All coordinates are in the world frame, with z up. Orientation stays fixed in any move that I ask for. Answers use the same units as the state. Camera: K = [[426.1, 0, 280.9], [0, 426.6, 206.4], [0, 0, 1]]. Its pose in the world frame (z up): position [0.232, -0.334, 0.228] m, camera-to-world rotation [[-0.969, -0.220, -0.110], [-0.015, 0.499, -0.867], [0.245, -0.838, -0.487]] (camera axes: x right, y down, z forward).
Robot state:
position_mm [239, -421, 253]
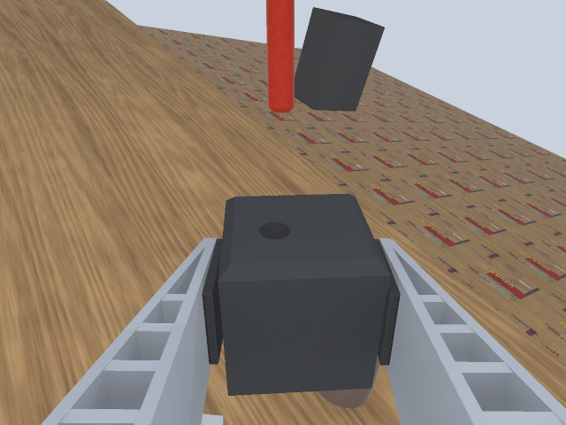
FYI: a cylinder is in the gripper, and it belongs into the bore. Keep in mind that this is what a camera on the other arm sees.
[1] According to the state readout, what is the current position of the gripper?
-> [239, -421, 253]
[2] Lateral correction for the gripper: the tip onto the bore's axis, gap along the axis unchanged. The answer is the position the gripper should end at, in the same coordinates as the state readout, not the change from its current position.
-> [240, -422, 253]
